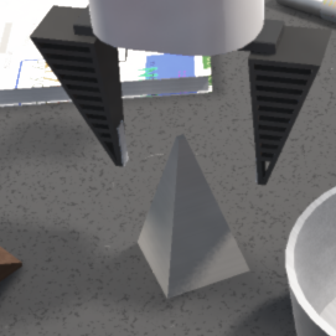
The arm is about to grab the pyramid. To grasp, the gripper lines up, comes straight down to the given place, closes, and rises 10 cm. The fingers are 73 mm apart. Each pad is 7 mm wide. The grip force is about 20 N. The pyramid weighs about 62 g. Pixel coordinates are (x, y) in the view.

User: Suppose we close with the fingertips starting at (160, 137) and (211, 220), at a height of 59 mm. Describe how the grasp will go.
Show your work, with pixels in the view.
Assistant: Way in: clear.
The fingers overlap it by 24 mm from their tips.
Width at the pads: 15 mm
Once gripped, the pads press on it about 15° from head-on.
Weight: about 62 g
Center of mass: (189, 226), 1 mm horizontally from the middle of where it's gripped
The pads can hold that.
Answer: It's held firmly, and lifts cleanly.
